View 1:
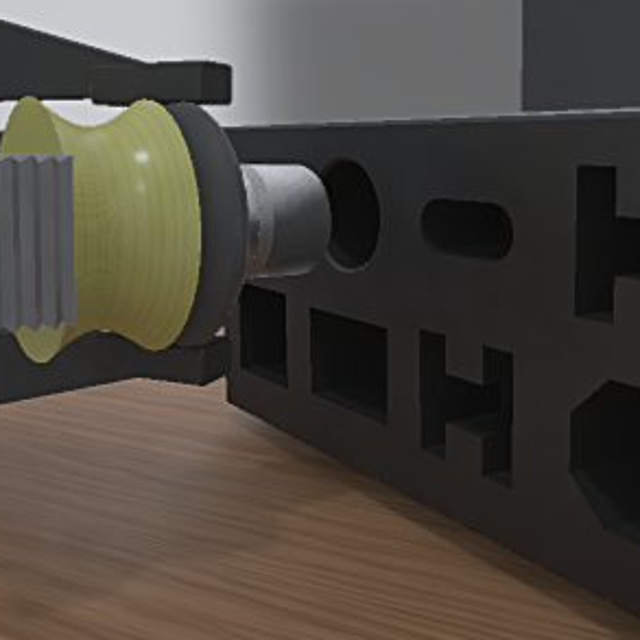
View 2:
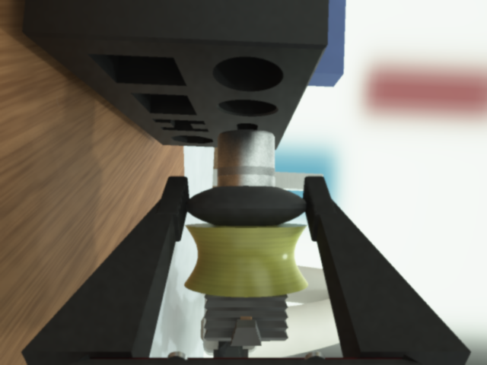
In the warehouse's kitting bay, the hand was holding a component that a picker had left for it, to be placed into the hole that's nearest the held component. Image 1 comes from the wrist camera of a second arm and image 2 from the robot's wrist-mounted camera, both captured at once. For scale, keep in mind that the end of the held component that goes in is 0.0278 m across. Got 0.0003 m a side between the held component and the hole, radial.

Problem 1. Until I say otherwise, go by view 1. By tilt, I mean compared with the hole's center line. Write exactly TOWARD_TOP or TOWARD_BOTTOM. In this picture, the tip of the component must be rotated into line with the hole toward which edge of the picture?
TOWARD_TOP
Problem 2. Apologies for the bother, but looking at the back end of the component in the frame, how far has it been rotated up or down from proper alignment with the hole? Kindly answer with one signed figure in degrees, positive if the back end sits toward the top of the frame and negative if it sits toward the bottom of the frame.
+2°
